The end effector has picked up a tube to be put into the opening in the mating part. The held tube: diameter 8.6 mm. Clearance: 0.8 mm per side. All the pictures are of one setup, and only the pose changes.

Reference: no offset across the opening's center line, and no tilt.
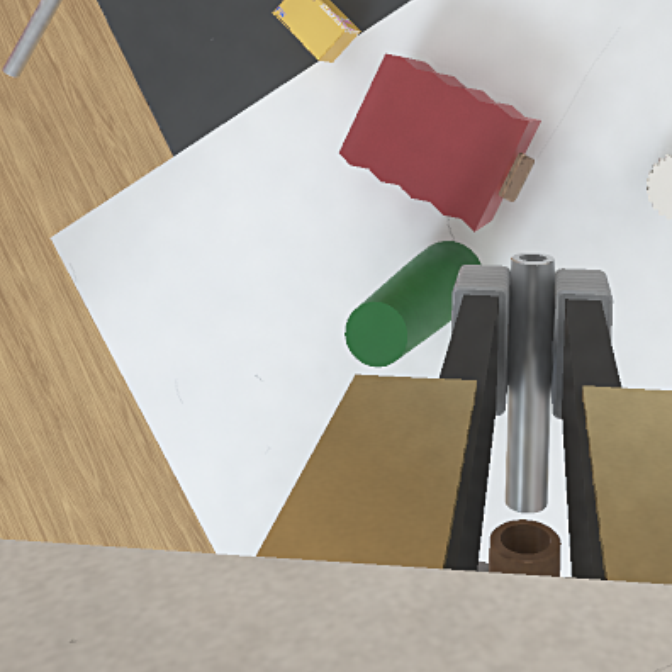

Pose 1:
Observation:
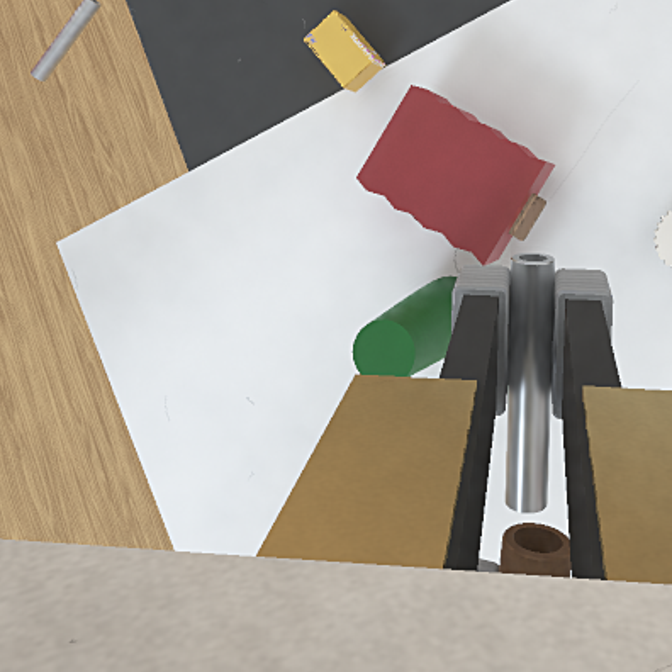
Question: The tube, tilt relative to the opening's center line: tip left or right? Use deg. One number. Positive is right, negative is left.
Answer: 4
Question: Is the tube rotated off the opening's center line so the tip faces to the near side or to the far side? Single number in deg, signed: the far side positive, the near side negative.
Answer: 5
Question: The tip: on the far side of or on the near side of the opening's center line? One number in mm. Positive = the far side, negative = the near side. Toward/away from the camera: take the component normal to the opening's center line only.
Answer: -3.3
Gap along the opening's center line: 8.9 mm

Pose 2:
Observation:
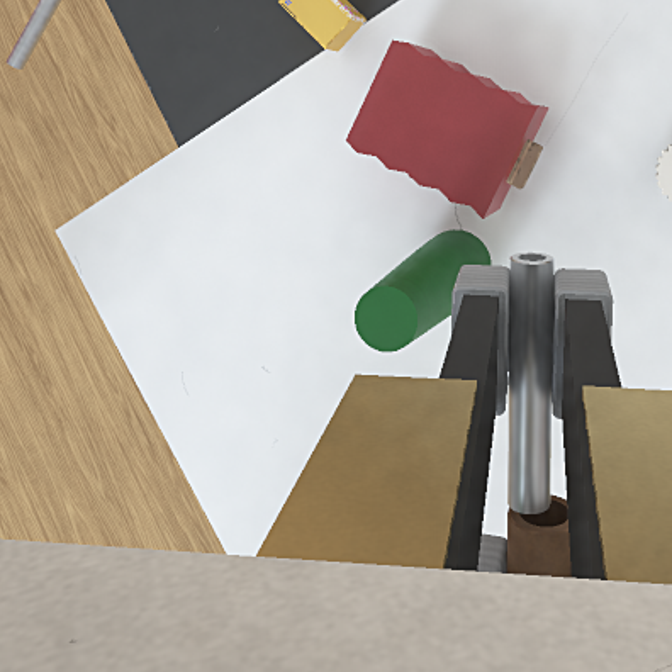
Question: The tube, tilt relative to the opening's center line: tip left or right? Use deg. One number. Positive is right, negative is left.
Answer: 0
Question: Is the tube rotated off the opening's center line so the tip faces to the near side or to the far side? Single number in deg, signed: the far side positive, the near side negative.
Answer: 0
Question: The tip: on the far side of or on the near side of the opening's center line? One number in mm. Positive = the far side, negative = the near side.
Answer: 1.3
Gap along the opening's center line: 1.1 mm

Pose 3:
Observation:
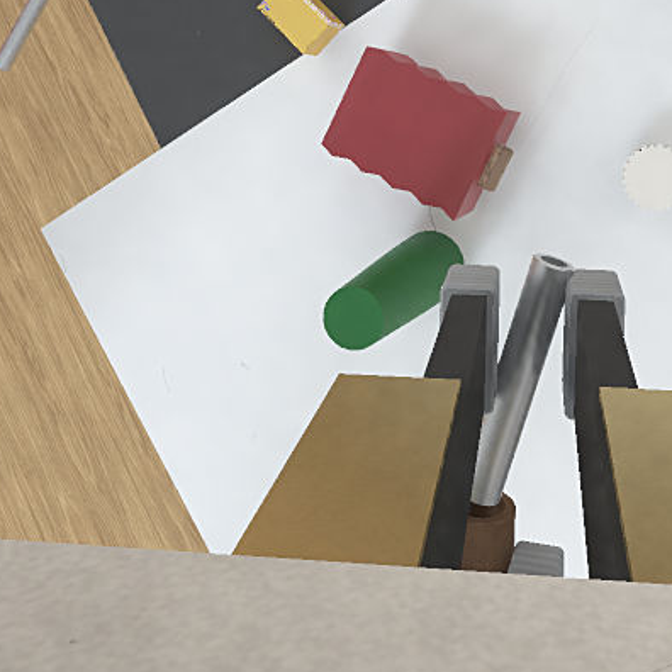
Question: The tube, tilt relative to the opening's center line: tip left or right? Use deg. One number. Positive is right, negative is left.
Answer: -16
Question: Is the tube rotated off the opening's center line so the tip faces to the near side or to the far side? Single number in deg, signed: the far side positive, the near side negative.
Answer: 1
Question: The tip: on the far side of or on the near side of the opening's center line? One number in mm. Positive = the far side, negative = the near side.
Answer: -6.8
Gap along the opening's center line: 6.4 mm

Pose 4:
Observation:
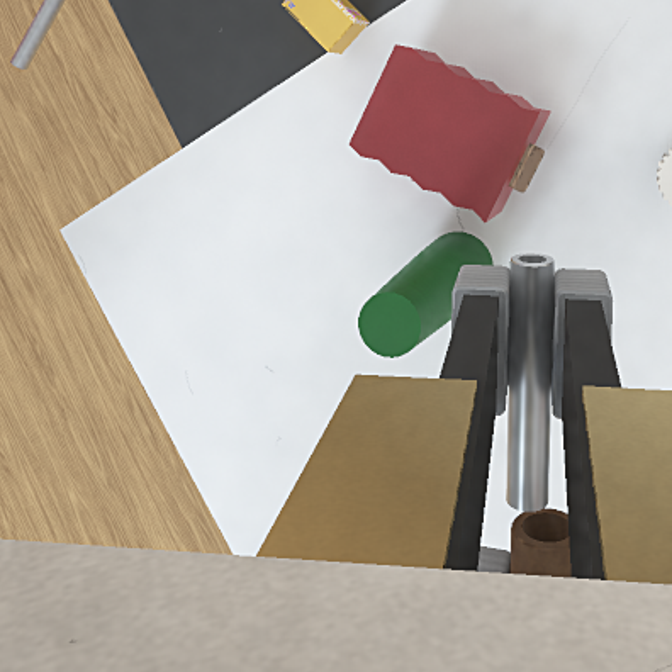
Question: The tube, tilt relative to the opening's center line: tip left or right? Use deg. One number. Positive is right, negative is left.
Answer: 0
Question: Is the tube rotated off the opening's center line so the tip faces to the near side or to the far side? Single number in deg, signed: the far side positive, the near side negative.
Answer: 1
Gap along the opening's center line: 5.8 mm

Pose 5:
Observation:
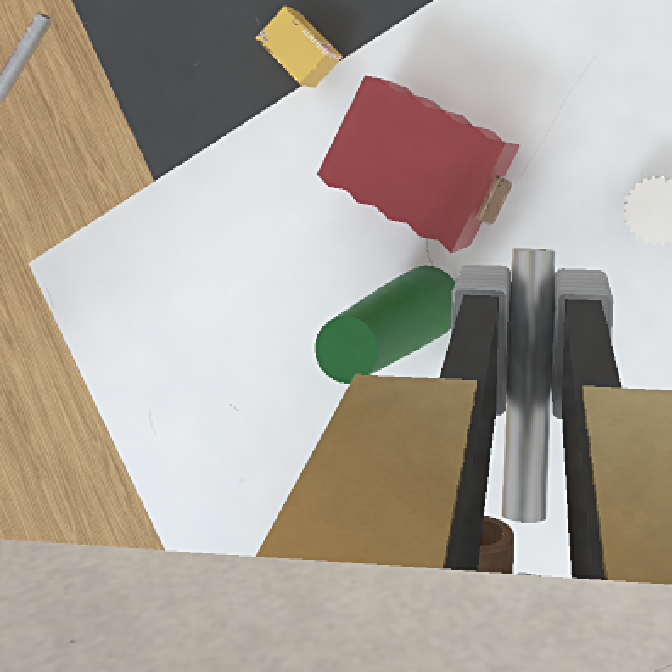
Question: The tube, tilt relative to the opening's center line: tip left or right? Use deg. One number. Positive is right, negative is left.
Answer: -1
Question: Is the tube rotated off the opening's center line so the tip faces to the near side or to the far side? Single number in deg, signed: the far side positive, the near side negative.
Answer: -12
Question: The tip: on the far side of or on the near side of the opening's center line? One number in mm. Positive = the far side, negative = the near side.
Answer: -6.1
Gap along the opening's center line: 6.9 mm

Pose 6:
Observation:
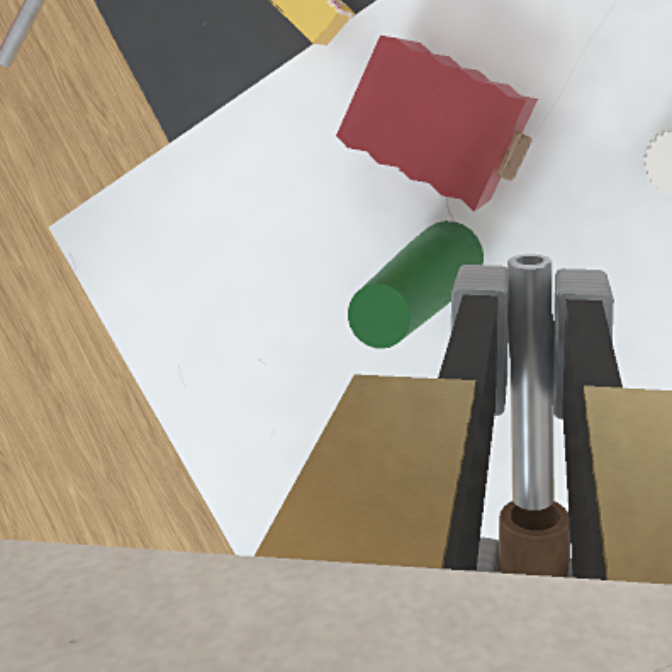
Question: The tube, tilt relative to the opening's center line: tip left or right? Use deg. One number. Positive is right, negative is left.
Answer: 1
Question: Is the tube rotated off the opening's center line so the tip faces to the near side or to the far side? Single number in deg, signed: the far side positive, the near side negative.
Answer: 2
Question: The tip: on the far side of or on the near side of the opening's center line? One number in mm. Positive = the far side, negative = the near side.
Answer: -0.1
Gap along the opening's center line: 4.0 mm

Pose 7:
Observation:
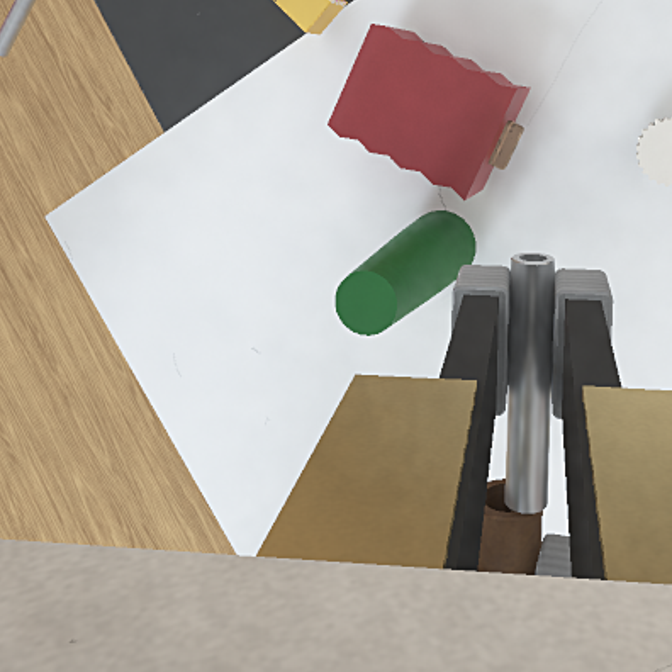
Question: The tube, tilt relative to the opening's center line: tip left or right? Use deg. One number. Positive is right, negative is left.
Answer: -1
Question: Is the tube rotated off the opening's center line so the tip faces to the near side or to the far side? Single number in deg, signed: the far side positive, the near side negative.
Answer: -2
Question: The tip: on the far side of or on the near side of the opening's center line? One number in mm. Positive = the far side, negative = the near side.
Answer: -1.8
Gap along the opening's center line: 0.3 mm
